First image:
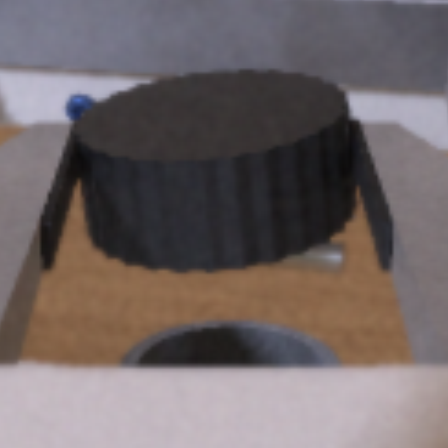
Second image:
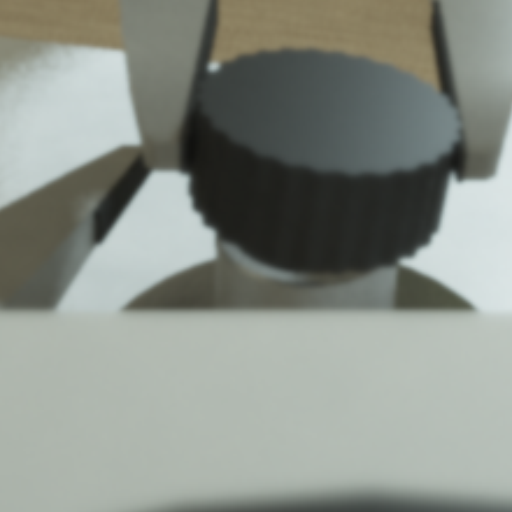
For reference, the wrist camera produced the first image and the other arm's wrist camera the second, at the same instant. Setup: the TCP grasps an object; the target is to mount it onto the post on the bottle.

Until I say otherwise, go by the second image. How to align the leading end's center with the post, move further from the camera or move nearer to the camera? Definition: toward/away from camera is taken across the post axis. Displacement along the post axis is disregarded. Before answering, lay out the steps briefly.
The second image: leading end at [316, 197], post at [307, 228]
The first image: leading end at [222, 216], post at [230, 366]
Let g be the gap along the axis, d the offset away from the second image's camera, and s the offset to the right in the second image
s ≈ 1.0 mm
In the second image it looks 3.9 mm out along the axis: 0.83 g + 0.56 d = 3.9
In the first image it looks 17.5 mm out along the axis: 0.89 g - 0.46 d = 17.5
Solving: g = 13.2 mm, d = -12.6 mm
=> Further
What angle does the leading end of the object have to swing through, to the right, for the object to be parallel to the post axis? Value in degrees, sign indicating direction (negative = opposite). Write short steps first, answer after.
Leading end at [316, 197]
10 mm back along its center line: [327, 126]
If it were straight, that would be at [318, 125]
The difference has a component of 8.8 px to the right
At about 8.41 px/mm, that's 8.8 / 8.41 = 1.0 mm
Its top leans asin(1.0 / 10) = 6° that way, so its leading end points to the left
=> 6
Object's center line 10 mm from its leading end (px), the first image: [213, 136]
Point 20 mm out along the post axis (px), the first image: [231, 202]
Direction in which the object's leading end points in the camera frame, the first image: [0.10, 0.96, 0.26]
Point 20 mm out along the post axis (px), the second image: [311, 100]
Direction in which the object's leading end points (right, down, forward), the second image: [-0.16, 0.90, 0.42]
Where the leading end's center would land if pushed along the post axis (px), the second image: [313, 284]
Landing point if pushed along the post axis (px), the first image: [221, 318]
